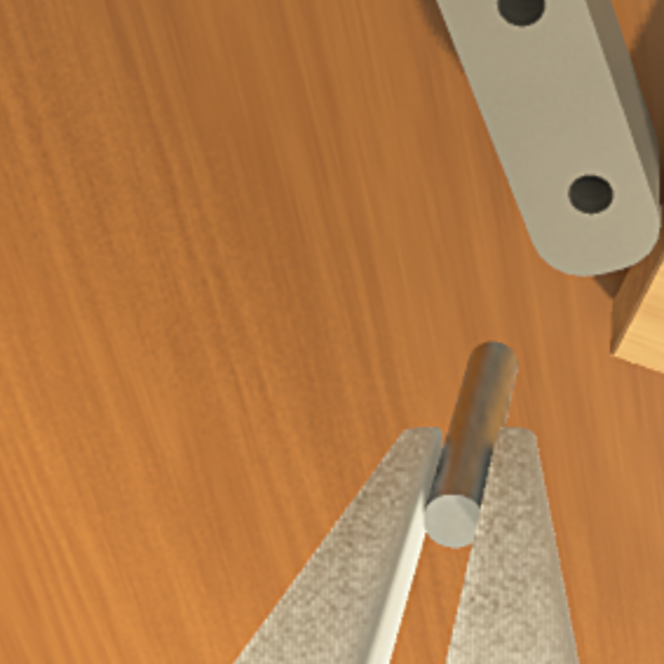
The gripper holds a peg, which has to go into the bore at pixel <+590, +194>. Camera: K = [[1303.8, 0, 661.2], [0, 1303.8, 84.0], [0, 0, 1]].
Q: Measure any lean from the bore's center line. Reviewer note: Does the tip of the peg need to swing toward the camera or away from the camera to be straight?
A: The tip needs to swing 8° toward the camera.
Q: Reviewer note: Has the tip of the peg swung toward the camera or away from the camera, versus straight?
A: The tip has swung 8° away from the camera.
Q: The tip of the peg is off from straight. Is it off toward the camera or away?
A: away
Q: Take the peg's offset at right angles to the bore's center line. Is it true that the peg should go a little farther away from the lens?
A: No
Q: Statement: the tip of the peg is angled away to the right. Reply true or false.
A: true
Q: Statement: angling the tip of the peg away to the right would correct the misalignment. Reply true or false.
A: false
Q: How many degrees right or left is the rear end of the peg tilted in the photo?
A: 2° left.
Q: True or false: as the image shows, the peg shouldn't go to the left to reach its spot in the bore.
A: True
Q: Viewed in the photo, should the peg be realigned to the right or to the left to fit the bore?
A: Right
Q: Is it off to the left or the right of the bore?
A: left
